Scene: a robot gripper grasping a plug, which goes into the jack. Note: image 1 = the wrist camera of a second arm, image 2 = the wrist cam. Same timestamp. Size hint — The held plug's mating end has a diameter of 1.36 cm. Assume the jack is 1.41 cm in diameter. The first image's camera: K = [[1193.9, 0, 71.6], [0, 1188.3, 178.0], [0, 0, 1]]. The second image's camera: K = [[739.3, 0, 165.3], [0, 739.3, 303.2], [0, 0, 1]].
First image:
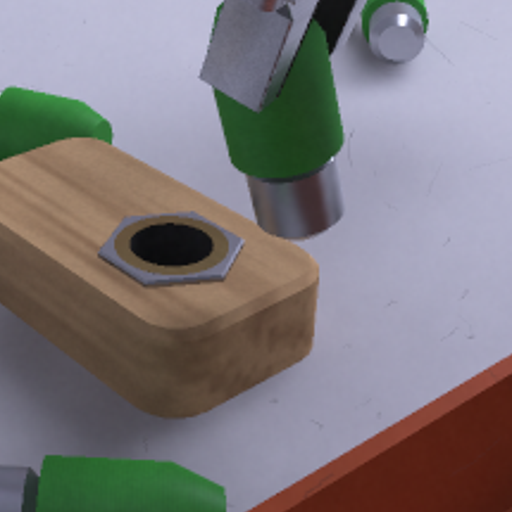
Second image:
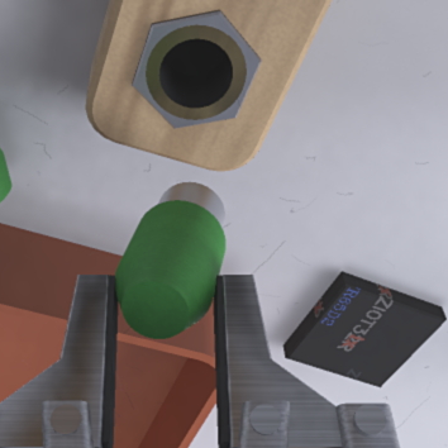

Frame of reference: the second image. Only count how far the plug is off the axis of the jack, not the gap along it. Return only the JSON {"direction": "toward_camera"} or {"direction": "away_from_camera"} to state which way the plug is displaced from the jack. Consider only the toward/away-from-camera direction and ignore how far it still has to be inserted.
{"direction": "away_from_camera"}
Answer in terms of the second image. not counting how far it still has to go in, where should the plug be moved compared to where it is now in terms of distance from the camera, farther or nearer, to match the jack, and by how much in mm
nearer, 23.0 mm
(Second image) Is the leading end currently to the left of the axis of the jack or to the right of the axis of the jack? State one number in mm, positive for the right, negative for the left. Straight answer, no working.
-2.0
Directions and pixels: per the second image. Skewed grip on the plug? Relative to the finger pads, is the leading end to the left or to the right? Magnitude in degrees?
right, 11°
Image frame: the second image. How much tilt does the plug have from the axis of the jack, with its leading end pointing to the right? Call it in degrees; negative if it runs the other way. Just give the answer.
10
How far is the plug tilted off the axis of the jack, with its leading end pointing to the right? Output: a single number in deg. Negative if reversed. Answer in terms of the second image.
10
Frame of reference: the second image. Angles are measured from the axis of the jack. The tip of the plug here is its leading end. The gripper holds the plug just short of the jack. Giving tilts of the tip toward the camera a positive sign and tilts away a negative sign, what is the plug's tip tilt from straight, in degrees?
-11°
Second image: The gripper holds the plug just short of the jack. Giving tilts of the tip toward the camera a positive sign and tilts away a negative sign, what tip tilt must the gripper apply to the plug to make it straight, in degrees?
+11°
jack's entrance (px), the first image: (171, 244)
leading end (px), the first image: (302, 221)
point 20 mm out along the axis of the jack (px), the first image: (174, 137)
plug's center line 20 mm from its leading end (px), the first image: (278, 111)
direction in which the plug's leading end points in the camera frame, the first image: [0.27, 0.82, 0.50]
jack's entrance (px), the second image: (196, 74)
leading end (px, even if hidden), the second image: (192, 209)
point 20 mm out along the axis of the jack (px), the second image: (199, 128)
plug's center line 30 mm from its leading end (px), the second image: (164, 286)
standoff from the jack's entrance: 11.7 mm
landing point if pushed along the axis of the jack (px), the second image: (191, 176)
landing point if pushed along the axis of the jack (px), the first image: (297, 285)
